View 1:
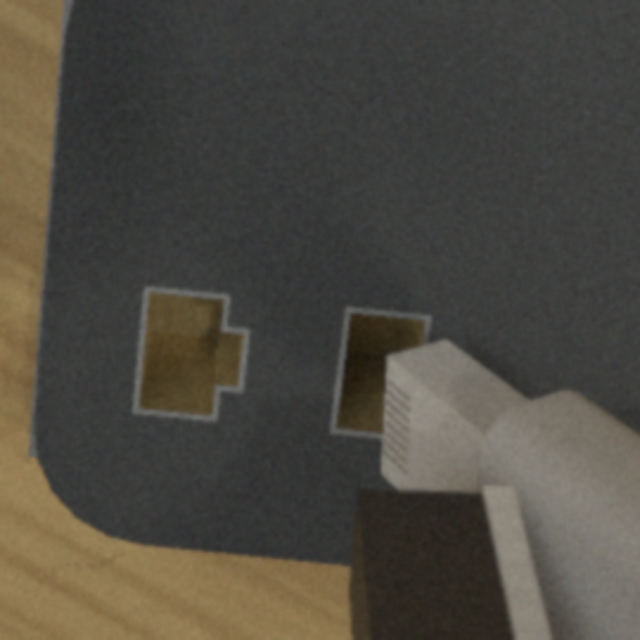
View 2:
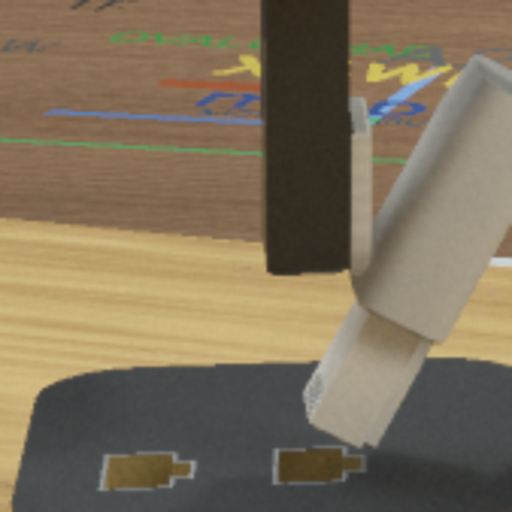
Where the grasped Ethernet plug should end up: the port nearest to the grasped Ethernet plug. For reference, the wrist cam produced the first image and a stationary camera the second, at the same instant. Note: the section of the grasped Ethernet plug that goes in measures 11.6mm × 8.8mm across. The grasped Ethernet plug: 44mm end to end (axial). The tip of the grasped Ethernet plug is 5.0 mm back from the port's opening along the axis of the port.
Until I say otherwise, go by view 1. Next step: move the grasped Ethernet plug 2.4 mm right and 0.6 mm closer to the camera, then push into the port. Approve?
Not yet. That move goes the wrong way. Tilt the grasped Ethernet plug's rear end 28.6 deg left and 8.1 deg closer to the camera, pivoting on its leading end. Twist it 4.1 deg clockwise, as seen from its rear end. Shift the grasped Ethernet plug 2.4 mm left and 0.6 mm closer to the camera. Then push it straight in.
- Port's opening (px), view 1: (380, 374)
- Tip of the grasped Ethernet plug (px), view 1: (412, 404)
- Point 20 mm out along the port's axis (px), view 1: (405, 509)
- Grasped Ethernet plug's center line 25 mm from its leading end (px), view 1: (617, 578)
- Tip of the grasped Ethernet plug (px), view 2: (330, 422)
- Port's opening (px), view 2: (309, 465)
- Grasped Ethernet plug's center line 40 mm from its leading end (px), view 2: (500, 117)
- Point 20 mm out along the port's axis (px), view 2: (306, 295)
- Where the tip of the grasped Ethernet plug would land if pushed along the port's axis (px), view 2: (331, 464)
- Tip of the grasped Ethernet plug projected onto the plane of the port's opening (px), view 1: (405, 375)

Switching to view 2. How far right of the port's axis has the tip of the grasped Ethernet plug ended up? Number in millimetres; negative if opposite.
2.4

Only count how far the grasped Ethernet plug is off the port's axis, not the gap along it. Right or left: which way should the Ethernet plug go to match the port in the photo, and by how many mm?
Left, 2.4 mm
